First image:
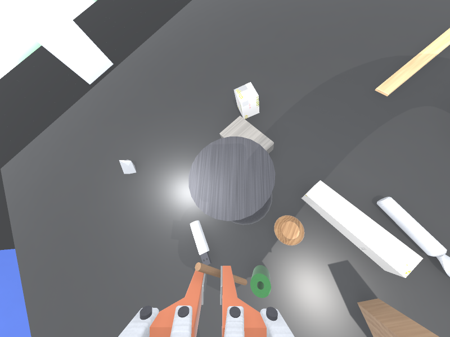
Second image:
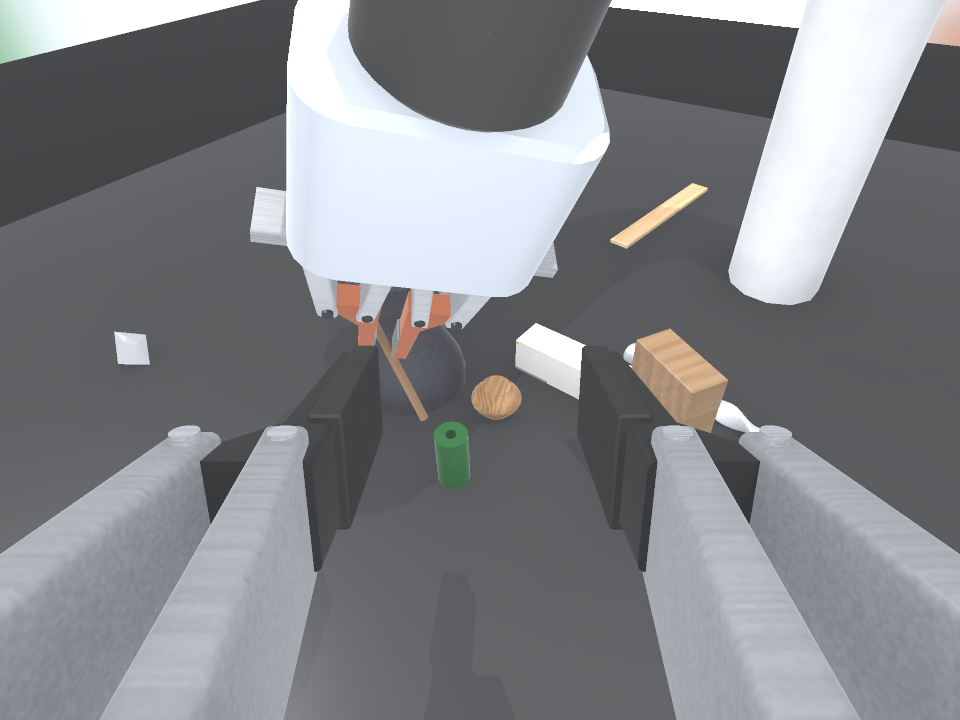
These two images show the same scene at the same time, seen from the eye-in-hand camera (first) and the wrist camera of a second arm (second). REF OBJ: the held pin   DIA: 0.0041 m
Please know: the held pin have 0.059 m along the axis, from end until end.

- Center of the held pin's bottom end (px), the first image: [244, 282]
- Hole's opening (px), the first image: [260, 285]
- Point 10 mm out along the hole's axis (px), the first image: [260, 290]
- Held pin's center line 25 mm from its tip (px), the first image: [228, 276]
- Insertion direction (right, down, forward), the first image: [0.23, 0.34, 0.91]
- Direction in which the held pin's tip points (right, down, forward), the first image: [0.52, 0.60, 0.61]
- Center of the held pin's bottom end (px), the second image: [424, 418]
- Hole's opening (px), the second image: [450, 434]
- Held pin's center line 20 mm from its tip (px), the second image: [405, 383]
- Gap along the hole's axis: 9.3 mm
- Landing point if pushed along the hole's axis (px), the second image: [426, 431]
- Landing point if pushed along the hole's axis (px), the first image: [246, 278]
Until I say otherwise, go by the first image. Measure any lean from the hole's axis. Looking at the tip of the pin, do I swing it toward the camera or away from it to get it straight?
Toward
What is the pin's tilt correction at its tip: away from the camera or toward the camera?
The tip needs 15° toward the camera.
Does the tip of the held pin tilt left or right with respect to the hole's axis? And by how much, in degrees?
24° right
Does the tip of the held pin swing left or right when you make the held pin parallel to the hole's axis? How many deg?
24° left
